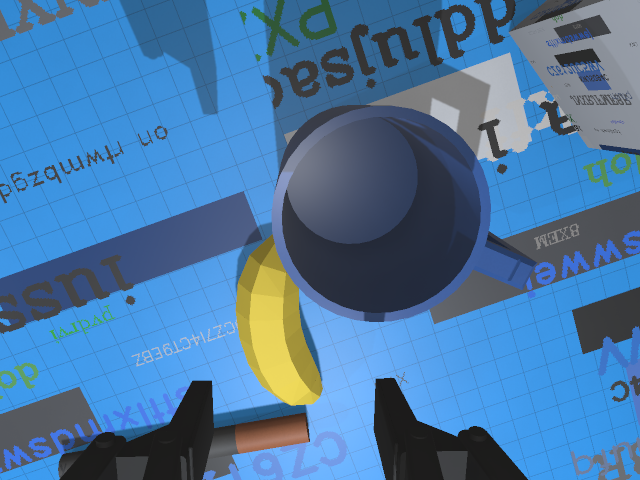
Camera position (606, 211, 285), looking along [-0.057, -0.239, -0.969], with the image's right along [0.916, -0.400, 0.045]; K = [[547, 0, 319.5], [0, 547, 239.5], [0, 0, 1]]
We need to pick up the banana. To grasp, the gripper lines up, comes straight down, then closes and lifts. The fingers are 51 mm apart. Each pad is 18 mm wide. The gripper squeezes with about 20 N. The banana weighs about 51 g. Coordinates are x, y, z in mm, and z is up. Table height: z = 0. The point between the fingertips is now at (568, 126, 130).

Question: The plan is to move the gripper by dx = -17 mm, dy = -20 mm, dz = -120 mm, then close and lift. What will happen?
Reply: It's held firmly, and lifts cleanly.
